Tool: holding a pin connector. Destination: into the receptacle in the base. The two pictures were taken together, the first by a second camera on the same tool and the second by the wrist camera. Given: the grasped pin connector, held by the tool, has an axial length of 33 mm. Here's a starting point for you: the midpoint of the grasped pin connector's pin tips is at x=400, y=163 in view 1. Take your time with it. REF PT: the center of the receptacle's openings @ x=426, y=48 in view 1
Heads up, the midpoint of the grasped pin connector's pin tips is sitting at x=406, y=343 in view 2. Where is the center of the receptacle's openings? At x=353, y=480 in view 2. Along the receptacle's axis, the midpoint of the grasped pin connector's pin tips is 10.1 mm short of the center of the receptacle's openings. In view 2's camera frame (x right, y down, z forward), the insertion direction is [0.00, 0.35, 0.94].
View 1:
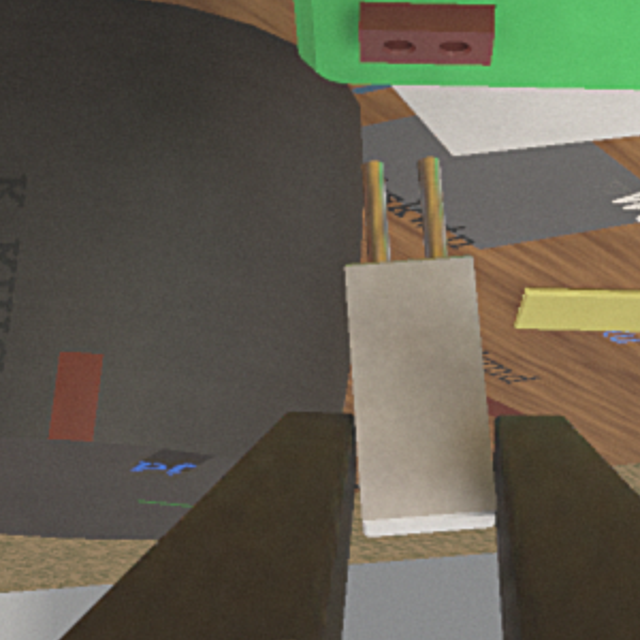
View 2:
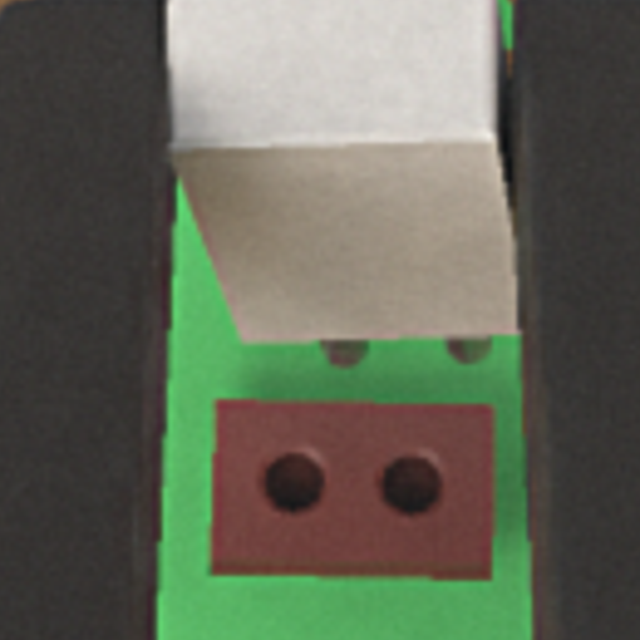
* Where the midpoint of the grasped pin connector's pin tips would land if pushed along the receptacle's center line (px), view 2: x=403, y=413
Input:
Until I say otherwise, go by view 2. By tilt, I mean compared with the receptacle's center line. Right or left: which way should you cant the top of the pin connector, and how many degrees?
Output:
Right, 5 degrees
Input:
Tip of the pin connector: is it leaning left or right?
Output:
Right.
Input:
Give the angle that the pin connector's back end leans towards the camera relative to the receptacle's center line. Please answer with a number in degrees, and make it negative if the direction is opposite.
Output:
1
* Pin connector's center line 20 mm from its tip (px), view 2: x=363, y=182
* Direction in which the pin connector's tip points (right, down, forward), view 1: [-0.08, -0.93, 0.35]
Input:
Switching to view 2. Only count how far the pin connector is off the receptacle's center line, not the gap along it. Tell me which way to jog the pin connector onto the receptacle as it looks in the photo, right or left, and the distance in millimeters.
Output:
Left, 2.1 millimeters
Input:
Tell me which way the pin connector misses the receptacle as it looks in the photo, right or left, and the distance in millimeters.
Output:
Right, 2.1 millimeters
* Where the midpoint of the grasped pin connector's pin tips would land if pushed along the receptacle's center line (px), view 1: x=402, y=61
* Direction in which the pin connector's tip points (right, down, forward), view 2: [0.09, 0.34, 0.94]
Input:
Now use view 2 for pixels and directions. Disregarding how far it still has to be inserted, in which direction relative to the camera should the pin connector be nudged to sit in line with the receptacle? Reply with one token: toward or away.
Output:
toward
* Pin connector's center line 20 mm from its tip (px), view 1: x=417, y=377
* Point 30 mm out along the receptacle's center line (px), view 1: x=421, y=369
